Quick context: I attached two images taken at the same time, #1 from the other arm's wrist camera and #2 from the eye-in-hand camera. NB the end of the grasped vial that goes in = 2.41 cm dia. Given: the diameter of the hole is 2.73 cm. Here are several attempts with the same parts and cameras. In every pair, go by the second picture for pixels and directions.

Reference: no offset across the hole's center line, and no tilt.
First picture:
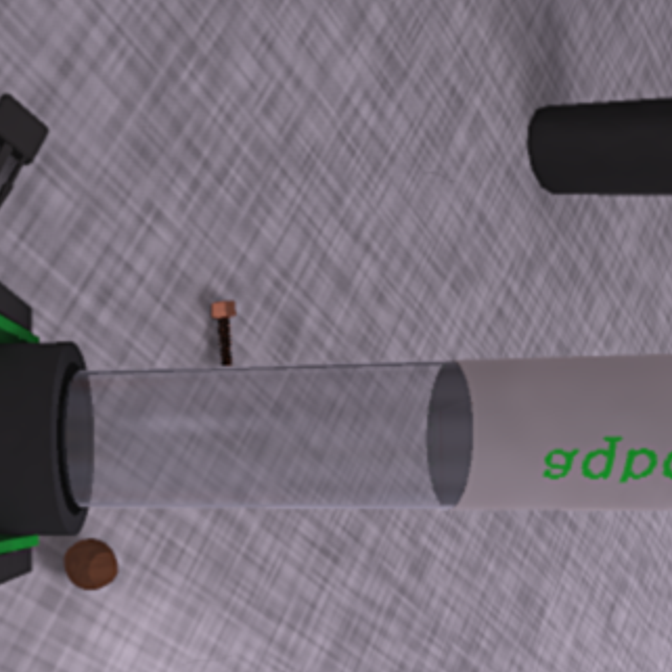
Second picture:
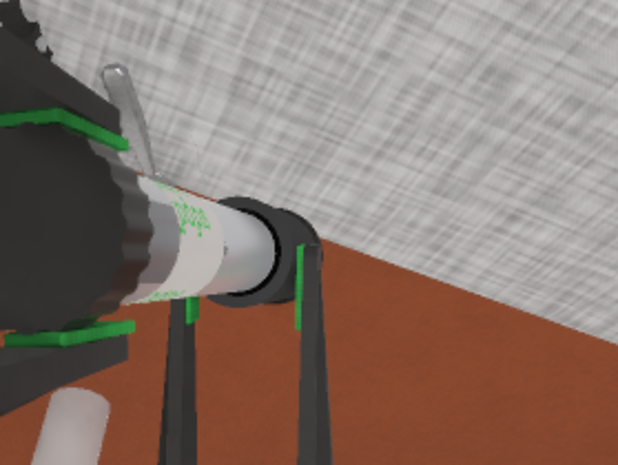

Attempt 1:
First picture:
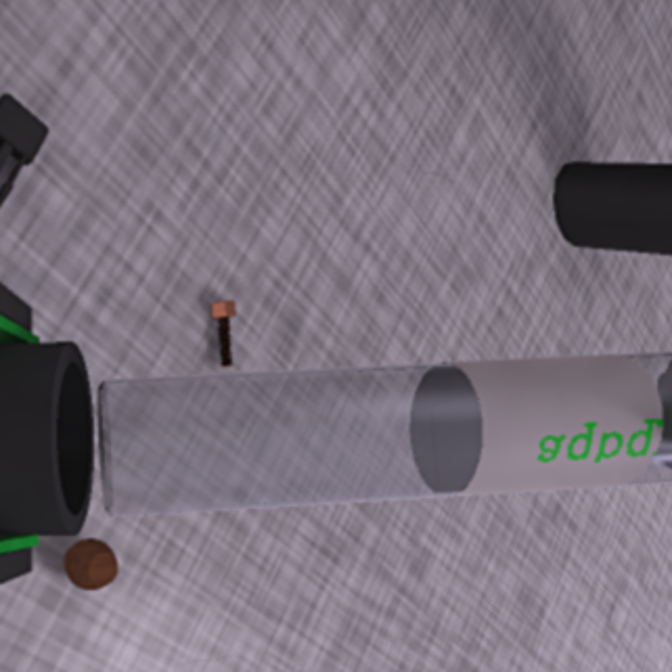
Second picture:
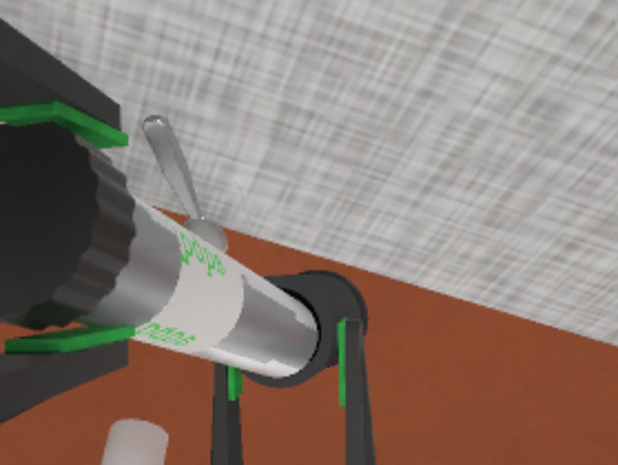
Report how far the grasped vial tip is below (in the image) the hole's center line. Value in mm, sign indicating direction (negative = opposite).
+1.6

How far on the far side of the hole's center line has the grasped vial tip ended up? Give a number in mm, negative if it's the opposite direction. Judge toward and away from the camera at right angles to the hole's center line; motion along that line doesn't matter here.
-1.4

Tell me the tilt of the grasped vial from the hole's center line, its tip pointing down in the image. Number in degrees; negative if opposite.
+13
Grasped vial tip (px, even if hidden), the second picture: (278, 336)
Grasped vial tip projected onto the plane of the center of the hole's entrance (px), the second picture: (282, 335)

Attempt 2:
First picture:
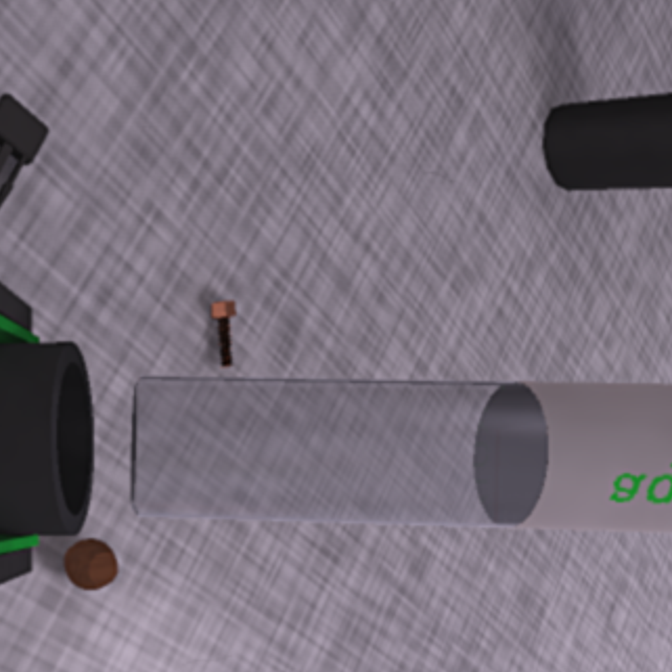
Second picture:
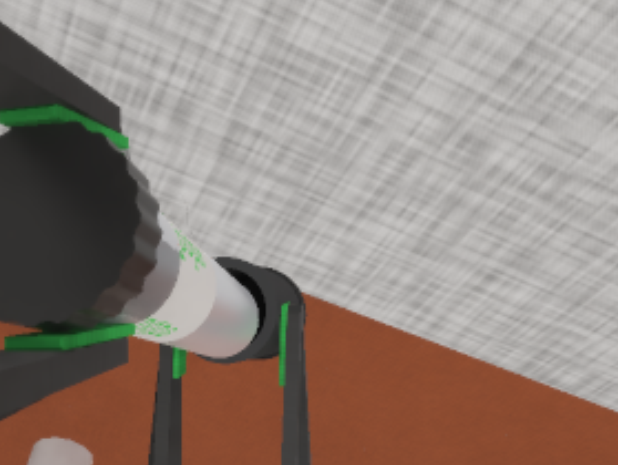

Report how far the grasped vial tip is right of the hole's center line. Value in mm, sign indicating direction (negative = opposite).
+1.3

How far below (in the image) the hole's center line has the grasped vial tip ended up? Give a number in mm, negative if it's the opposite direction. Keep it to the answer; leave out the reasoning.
+2.8

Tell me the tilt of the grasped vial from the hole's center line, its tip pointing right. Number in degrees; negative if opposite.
-2

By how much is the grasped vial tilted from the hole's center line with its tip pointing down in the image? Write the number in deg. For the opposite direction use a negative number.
+6
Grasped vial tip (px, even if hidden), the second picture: (220, 318)
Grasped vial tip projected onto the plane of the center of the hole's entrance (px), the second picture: (228, 318)

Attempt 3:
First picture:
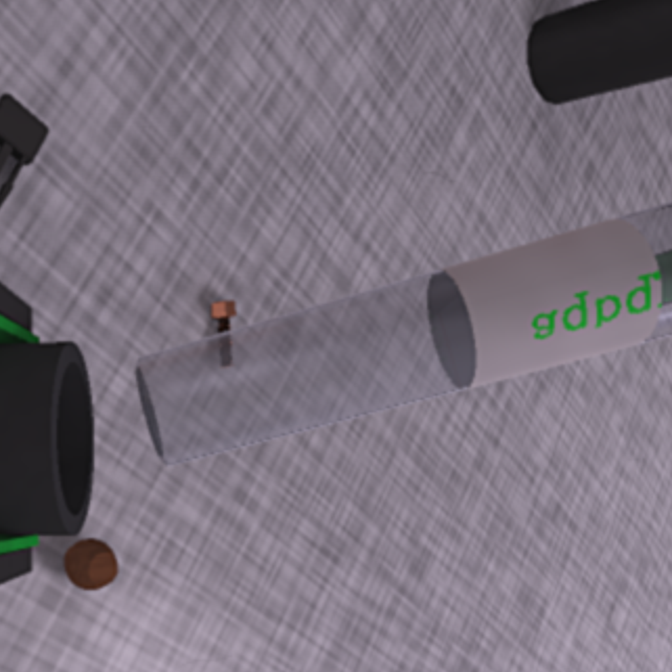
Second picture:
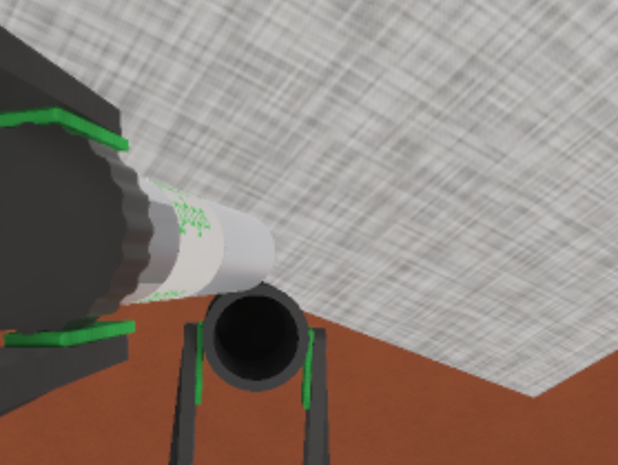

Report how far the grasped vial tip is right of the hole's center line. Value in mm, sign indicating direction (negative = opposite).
-6.2

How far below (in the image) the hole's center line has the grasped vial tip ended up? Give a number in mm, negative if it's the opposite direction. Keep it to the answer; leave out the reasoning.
-27.0

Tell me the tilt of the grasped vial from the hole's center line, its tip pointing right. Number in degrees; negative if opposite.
+14

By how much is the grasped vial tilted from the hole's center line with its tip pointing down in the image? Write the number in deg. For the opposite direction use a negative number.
-1
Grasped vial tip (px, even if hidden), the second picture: (237, 252)
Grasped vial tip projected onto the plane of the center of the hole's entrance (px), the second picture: (236, 253)

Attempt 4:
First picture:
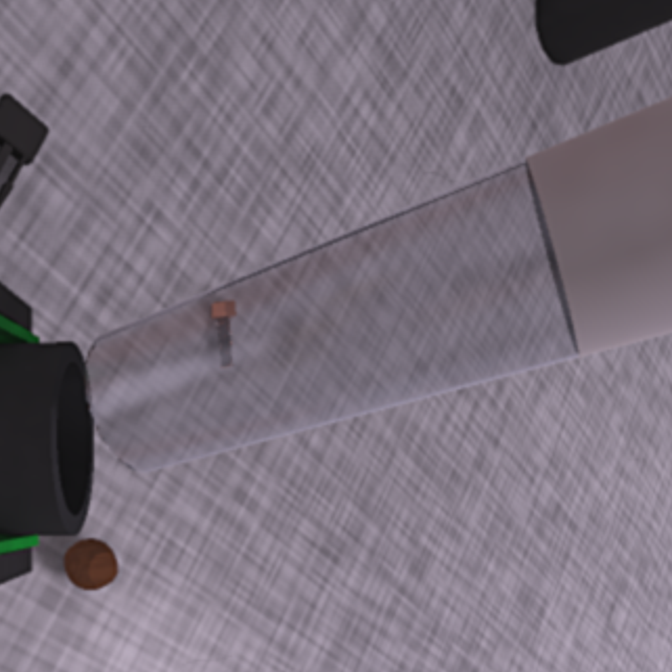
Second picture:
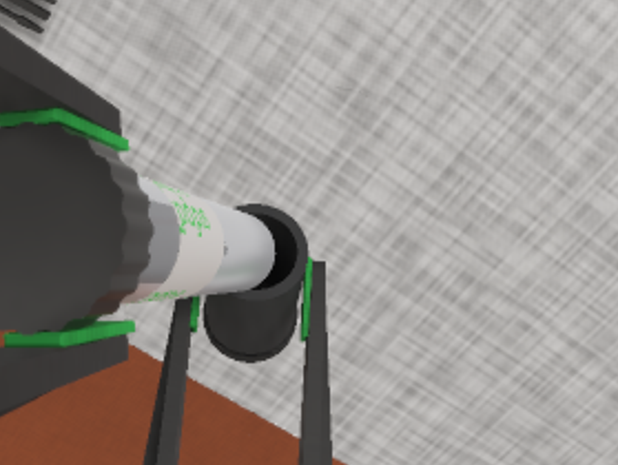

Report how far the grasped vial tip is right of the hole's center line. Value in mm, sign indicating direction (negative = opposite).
-5.6

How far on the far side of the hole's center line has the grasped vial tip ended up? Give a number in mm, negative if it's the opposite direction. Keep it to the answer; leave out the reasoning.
-5.4

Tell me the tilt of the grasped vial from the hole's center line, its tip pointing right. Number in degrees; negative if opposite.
+13

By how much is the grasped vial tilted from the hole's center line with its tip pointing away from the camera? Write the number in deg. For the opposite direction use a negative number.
+24
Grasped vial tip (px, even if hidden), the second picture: (237, 252)
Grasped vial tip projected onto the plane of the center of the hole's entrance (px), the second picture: (236, 265)
